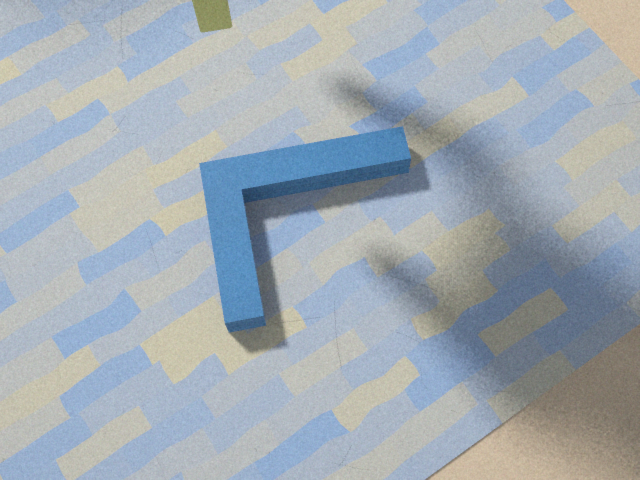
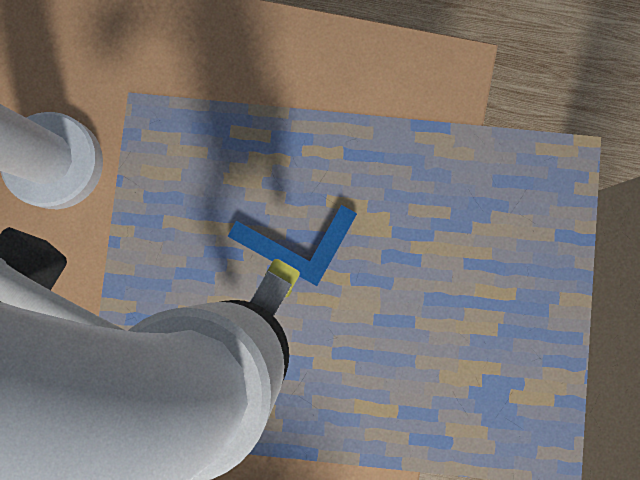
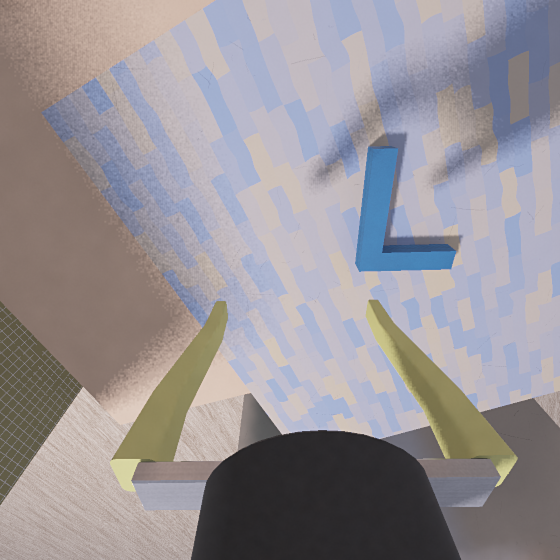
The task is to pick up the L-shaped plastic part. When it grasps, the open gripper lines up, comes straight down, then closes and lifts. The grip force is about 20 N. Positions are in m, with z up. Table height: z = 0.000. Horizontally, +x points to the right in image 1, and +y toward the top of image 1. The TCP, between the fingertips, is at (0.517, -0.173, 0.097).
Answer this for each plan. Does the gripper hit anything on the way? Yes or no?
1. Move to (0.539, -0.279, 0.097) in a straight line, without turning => No
